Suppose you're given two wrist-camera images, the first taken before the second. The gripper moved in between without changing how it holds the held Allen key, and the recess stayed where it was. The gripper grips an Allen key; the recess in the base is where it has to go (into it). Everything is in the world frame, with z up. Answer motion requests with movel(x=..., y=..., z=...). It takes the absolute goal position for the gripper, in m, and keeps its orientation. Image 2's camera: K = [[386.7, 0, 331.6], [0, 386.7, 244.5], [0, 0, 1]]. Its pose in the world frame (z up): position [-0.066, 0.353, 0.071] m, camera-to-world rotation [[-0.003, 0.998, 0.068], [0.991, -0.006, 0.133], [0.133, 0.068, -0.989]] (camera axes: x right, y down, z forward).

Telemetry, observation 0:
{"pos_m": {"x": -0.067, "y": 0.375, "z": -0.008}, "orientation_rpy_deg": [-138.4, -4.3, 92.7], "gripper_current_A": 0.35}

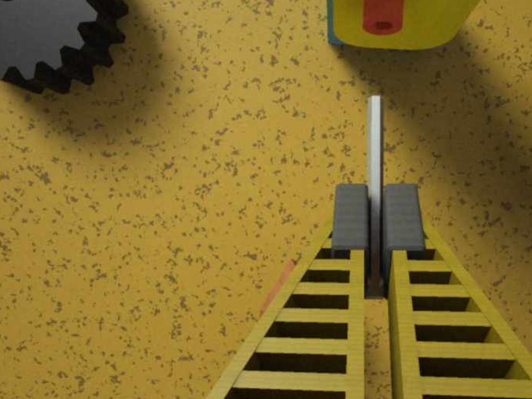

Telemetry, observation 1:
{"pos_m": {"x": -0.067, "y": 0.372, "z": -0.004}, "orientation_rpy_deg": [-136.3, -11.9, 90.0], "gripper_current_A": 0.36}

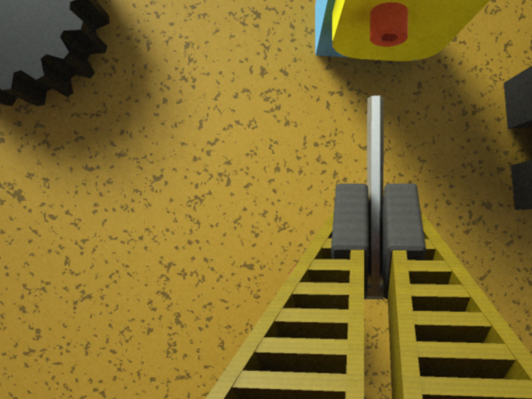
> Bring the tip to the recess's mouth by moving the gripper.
movel(x=-0.079, y=0.375, z=-0.005)

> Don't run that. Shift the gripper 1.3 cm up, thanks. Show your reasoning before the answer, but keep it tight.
Now at {"x": -0.067, "y": 0.372, "z": -0.004}
Move by {"x": 0.000, "y": 0.000, "z": 0.013}
x: -0.067 + 0.000 = -0.067
y: 0.372 + 0.000 = 0.372
z: -0.004 + 0.013 = 0.009
Final answer: movel(x=-0.067, y=0.372, z=0.009)
